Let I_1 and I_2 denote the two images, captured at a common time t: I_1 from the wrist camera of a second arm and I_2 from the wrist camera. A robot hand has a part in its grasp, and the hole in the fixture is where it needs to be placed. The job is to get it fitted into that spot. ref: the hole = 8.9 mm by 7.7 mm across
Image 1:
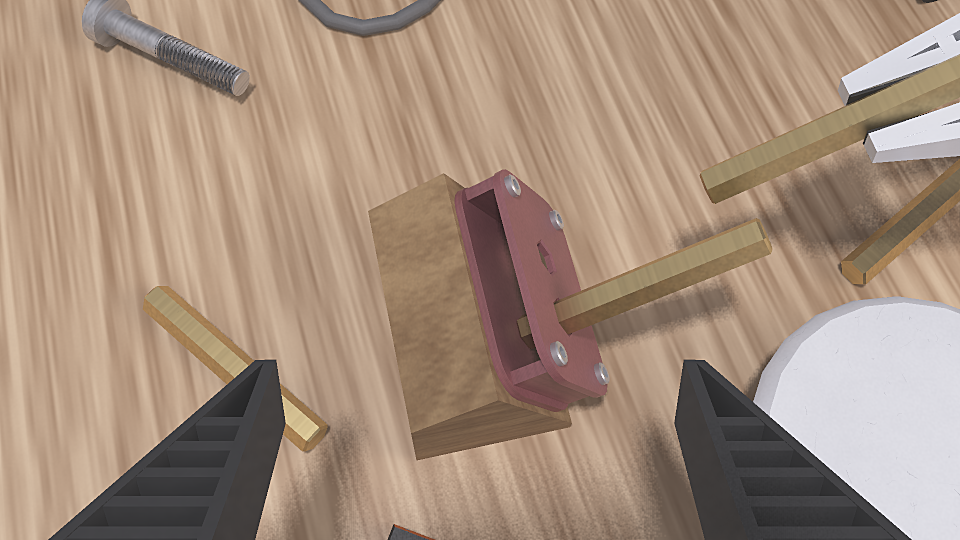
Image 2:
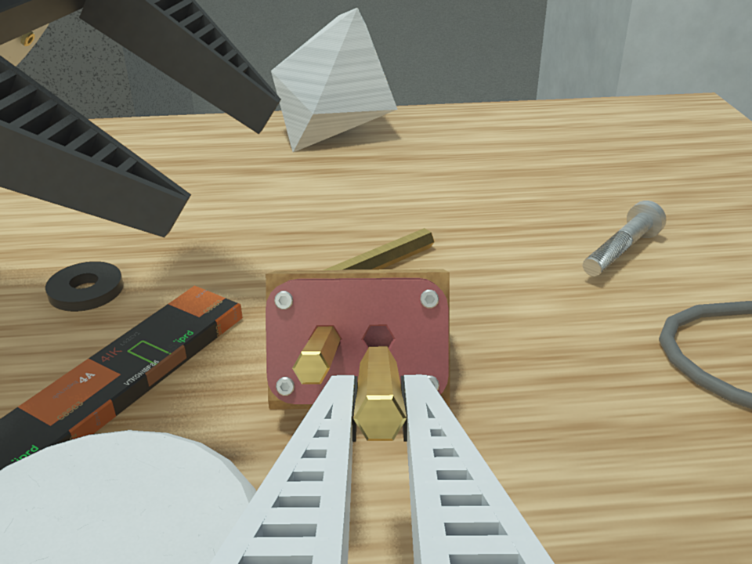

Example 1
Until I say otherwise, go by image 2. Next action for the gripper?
It's lined up and straight, so guide it straight in.
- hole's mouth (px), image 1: [546, 257]
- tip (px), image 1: [706, 188]
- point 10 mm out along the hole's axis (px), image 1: [584, 241]
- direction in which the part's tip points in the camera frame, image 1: [-0.85, 0.38, 0.37]
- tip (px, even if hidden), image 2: [378, 362]
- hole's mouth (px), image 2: [378, 339]
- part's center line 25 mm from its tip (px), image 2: [378, 381]
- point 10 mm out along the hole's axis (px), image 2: [378, 344]
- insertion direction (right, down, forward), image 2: [0.00, -0.06, 1.00]
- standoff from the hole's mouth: 40 mm
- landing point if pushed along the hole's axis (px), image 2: [378, 339]
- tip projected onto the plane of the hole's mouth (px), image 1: [546, 257]
